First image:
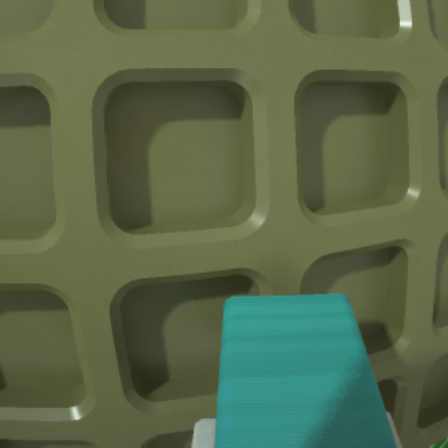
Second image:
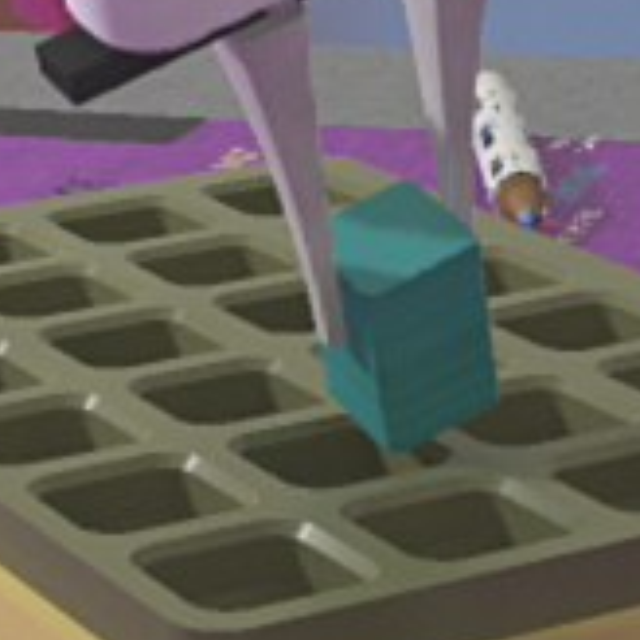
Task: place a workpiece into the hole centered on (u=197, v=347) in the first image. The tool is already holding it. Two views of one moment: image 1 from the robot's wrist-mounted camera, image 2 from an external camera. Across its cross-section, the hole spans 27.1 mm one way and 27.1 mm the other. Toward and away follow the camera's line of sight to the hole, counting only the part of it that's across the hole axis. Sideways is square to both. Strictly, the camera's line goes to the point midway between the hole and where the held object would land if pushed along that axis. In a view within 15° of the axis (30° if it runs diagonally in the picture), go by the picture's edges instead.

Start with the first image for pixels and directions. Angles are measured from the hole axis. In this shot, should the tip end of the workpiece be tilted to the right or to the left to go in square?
It should be tilted to the left.

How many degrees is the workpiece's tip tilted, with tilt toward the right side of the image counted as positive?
22°

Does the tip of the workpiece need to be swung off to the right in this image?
No.

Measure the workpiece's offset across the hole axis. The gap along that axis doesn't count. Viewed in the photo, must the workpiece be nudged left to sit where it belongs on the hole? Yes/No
Yes

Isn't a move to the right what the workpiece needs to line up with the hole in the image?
No

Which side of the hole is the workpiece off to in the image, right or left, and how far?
Right, 14.9 mm

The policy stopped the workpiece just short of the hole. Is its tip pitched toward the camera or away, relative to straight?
Its tip is pitched toward the camera.

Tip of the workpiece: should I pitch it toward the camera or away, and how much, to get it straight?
Away, 8°
